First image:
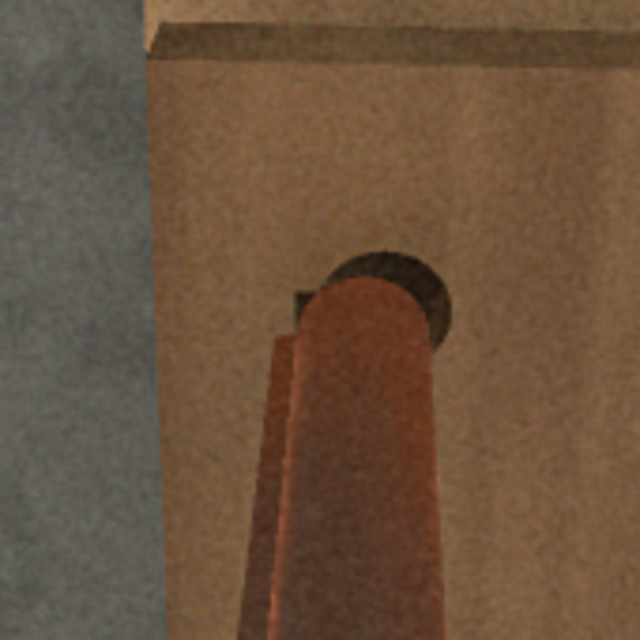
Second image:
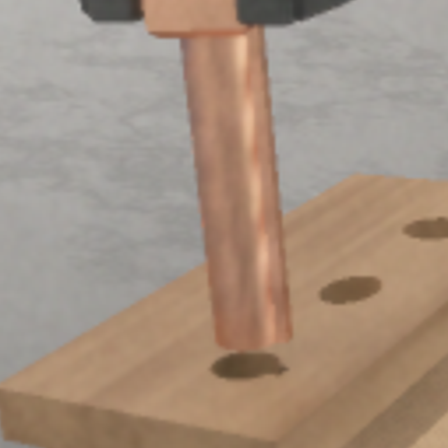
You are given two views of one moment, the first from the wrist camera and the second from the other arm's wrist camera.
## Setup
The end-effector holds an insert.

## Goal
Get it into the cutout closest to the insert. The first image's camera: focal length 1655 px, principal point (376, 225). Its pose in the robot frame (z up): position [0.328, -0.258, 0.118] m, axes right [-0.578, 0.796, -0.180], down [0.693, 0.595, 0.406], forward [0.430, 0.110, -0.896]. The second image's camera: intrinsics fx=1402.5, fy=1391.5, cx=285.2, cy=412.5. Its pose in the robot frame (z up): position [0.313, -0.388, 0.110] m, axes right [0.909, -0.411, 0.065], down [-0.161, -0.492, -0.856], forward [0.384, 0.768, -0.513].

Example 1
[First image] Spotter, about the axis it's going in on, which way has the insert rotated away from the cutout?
Counterclockwise
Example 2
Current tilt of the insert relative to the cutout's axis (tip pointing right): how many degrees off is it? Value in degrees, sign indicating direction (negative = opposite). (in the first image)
0
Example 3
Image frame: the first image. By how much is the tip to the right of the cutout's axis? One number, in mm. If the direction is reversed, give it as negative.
-1.3
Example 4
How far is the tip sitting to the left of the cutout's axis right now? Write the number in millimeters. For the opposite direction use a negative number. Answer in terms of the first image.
1.3
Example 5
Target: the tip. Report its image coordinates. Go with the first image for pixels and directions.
(363, 336)
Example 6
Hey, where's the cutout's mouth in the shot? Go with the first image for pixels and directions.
(383, 312)
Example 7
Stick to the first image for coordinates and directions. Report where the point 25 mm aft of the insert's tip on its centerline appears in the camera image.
(358, 567)
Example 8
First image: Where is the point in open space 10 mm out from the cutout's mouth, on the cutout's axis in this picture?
(384, 387)
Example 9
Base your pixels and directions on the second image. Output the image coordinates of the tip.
(248, 337)
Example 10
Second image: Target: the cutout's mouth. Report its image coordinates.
(245, 365)
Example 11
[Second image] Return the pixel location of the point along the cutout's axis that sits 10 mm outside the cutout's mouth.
(237, 294)
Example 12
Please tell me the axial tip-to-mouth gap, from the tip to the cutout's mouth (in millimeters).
4.4 mm
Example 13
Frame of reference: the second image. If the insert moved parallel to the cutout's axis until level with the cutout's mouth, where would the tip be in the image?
(251, 368)
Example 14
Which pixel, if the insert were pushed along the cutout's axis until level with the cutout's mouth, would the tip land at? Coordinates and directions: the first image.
(364, 305)
